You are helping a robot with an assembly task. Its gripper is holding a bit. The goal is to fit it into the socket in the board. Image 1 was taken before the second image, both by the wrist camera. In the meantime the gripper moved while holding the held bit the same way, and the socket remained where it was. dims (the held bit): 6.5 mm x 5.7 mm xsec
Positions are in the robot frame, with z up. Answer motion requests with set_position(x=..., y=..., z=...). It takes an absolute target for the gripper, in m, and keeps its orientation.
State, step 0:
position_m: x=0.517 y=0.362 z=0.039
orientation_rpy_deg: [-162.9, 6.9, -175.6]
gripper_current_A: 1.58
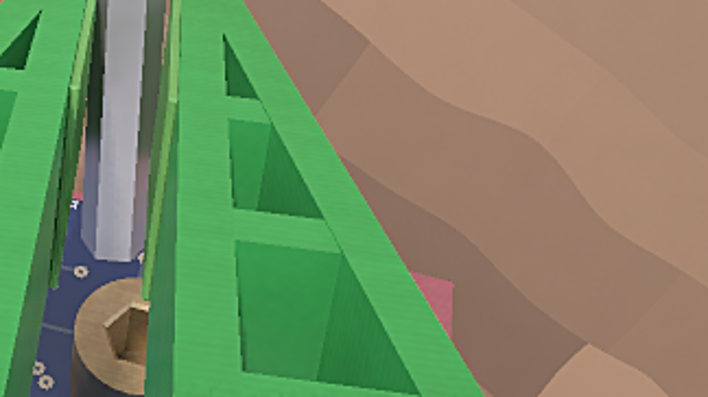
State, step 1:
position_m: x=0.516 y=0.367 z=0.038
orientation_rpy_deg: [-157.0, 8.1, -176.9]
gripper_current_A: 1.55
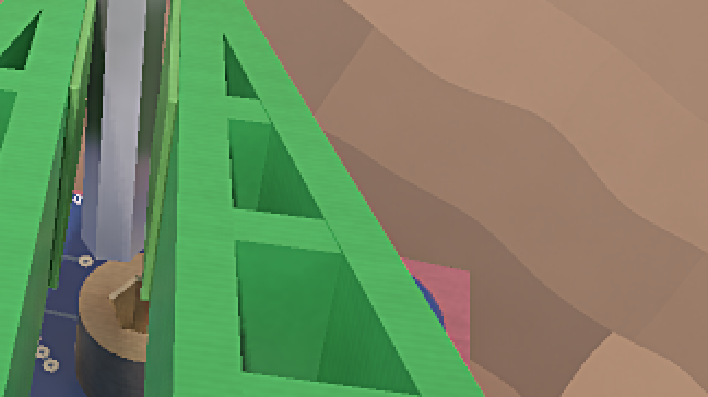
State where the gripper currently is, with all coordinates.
x=0.516 y=0.367 z=0.038
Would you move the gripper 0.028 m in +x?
set_position(x=0.544, y=0.367, z=0.038)
